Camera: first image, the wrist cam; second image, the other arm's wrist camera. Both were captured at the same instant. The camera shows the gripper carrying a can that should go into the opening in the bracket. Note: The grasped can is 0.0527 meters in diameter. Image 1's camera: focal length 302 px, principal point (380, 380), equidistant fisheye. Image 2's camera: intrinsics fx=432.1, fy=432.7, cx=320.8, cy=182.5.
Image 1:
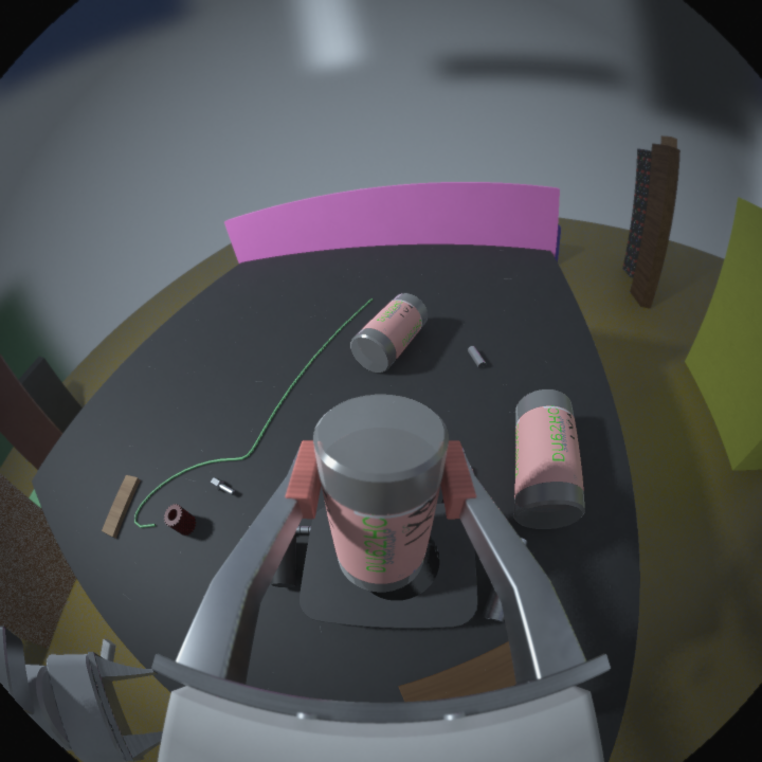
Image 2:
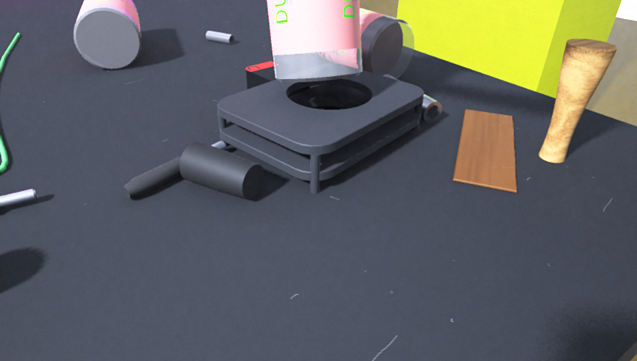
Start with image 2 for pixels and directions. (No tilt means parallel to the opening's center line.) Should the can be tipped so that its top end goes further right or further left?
right
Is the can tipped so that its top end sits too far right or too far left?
left
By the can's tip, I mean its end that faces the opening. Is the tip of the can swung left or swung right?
It's swung right.
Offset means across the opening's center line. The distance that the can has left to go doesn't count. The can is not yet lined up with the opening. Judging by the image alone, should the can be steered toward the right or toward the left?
Toward the right
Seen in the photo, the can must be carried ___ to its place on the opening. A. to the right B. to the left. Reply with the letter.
A
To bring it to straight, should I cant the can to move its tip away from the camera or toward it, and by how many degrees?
Tip away from the camera, 15°
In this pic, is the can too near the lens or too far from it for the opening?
Too near
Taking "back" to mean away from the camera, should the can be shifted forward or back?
back
